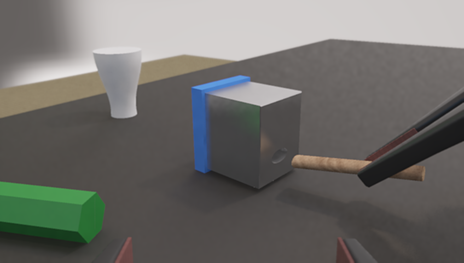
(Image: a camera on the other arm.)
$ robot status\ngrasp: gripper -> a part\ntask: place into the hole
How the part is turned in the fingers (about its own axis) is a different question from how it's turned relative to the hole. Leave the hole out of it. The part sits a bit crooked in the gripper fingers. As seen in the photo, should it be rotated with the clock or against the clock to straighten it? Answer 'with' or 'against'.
against
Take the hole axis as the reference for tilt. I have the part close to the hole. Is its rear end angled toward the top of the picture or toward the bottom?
Top
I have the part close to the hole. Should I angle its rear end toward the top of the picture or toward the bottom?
Bottom
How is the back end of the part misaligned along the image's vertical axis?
Tilted up
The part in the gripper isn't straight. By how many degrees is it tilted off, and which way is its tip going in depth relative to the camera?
9.1°, tip toward the camera
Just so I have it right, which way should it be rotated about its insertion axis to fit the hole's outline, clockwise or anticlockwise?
Anticlockwise
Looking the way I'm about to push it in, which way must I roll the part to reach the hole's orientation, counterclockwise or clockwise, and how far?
Counterclockwise, 13.3°.
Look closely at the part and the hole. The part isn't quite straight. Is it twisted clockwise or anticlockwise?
clockwise
